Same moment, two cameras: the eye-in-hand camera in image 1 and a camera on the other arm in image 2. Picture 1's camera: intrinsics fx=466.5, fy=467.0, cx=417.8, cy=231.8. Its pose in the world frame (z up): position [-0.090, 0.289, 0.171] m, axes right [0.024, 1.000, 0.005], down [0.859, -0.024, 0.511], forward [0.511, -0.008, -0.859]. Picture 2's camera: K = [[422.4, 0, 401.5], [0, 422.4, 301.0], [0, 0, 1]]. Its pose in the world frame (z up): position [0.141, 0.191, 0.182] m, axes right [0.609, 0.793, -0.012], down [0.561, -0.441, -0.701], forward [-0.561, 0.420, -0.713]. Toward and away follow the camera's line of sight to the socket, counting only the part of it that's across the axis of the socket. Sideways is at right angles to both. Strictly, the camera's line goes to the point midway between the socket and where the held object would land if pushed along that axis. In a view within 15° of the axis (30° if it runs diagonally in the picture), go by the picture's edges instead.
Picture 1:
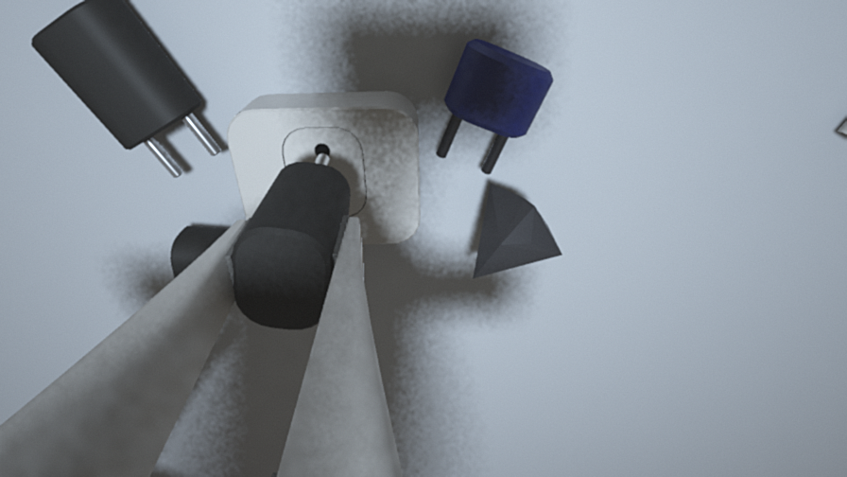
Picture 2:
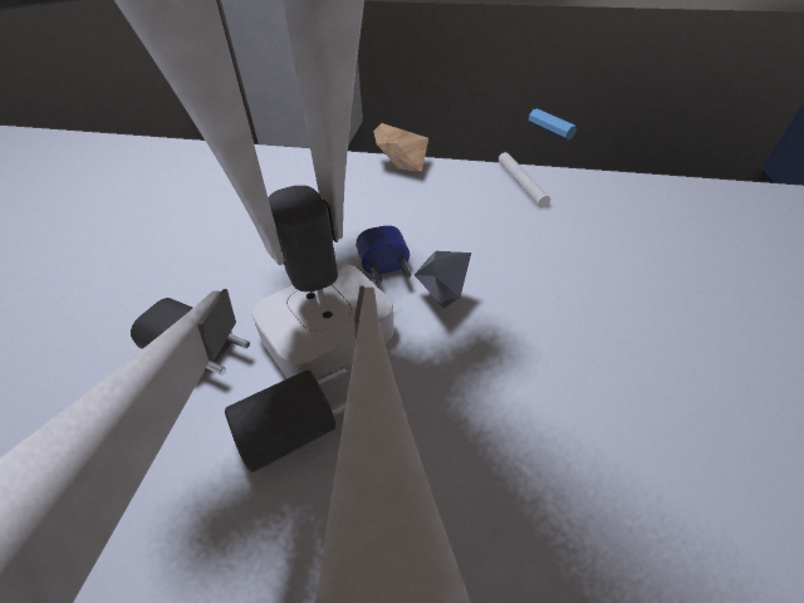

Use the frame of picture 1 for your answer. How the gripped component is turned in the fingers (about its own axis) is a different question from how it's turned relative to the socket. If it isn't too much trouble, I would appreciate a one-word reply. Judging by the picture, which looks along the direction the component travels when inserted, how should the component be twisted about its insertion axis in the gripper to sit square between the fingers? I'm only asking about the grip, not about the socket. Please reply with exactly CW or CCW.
CCW
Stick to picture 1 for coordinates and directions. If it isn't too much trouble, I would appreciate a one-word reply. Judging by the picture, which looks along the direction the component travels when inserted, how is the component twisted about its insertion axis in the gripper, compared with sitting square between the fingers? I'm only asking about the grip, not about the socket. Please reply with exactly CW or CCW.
CW
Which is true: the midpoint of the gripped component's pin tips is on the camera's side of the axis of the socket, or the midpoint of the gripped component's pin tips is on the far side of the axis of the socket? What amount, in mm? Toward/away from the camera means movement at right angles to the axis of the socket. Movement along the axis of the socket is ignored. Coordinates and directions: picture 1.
0.0 mm
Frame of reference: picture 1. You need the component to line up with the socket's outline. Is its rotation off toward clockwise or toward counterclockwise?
It's off toward clockwise.
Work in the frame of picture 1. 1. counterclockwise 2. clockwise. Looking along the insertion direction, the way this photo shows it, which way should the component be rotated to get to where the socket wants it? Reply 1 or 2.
1
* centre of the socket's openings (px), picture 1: (325, 175)
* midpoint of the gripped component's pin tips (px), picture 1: (322, 183)
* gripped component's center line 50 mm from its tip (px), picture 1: (289, 263)
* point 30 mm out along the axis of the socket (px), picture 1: (309, 213)
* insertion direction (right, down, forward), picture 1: [-0.01, -0.51, 0.86]
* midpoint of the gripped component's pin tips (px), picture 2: (316, 295)
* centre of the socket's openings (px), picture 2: (318, 305)
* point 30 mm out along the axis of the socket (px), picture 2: (309, 264)
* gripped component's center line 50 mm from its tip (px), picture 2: (299, 219)
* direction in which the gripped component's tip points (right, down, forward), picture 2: [0.01, 0.70, 0.71]
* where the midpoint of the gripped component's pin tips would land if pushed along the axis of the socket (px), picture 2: (318, 305)
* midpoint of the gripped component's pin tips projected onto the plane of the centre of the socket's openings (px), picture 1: (325, 175)
